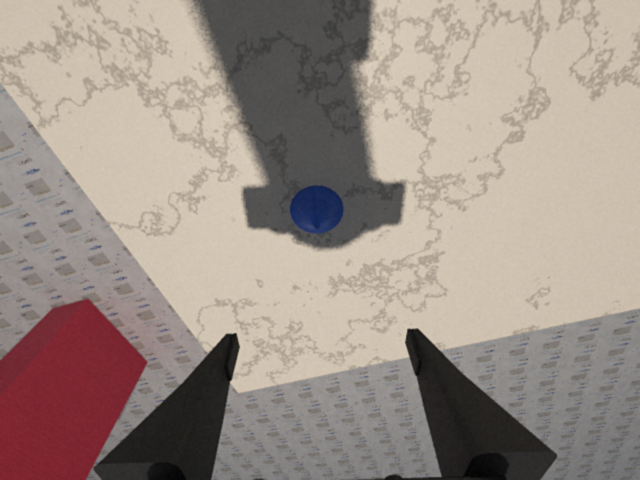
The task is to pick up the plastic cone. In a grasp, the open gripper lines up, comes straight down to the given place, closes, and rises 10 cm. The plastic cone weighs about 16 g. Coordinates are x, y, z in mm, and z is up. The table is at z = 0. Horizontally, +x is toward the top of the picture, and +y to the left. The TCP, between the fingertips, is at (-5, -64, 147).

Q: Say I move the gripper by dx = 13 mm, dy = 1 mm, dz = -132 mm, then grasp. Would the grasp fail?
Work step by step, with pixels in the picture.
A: Open fingertips: (269, 194) and (364, 191)
Their height above the table: 15 mm
Way in: clear.
Between the pads: nothing. They close 6 mm to the side of it.
Answer: Yes.
